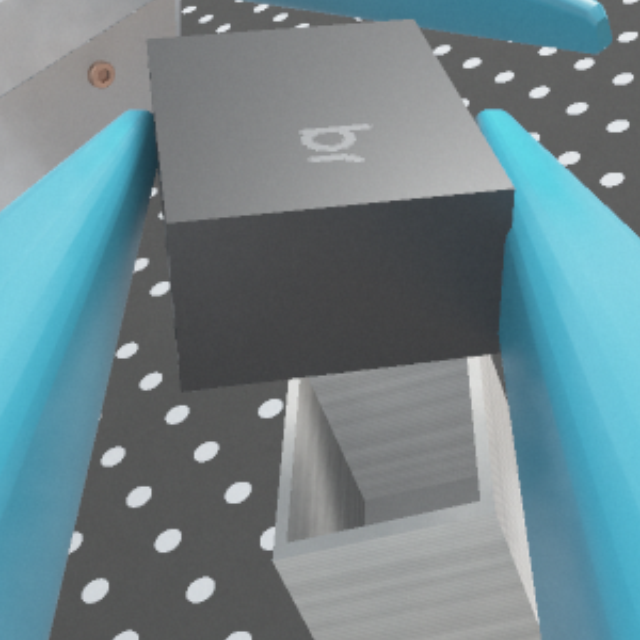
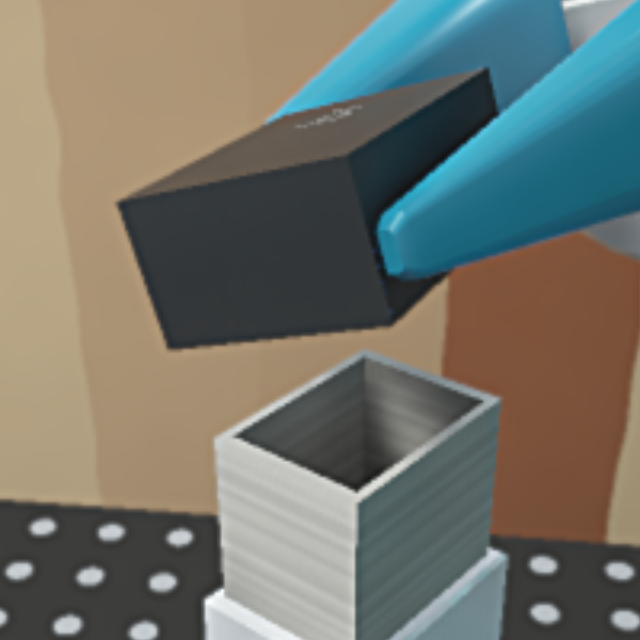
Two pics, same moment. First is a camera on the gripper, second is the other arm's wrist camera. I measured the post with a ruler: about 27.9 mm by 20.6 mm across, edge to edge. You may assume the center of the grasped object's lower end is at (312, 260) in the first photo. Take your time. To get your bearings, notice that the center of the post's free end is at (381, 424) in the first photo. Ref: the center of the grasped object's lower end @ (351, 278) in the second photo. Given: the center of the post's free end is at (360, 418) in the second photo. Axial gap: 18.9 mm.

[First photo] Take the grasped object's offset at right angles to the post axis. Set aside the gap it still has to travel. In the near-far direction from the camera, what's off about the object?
It's too far from the camera.
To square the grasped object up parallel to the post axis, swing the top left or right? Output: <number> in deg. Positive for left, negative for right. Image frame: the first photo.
+18
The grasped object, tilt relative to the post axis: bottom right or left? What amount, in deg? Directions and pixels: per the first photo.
left, 18°
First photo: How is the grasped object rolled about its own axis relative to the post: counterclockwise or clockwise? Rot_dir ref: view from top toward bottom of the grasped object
counterclockwise
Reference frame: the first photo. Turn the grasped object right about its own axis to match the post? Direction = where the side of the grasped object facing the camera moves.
no
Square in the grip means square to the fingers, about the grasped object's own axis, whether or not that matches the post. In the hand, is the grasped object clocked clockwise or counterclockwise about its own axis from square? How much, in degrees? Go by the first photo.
counterclockwise, 11°
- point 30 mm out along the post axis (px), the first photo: (275, 177)
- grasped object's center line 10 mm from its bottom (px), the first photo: (310, 165)
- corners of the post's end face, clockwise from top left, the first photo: (291, 354), (474, 309), (495, 512), (272, 560)
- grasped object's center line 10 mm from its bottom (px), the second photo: (326, 187)
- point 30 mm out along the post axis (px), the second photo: (364, 169)
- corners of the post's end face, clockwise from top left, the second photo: (214, 438), (364, 348), (501, 398), (356, 503)
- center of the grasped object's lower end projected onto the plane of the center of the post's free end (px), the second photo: (350, 429)
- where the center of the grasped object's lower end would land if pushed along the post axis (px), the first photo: (375, 406)
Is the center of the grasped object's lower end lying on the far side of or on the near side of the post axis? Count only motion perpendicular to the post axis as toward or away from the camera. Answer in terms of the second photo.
near side
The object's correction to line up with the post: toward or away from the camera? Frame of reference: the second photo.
Away
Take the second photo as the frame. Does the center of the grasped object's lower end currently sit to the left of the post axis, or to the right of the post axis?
left
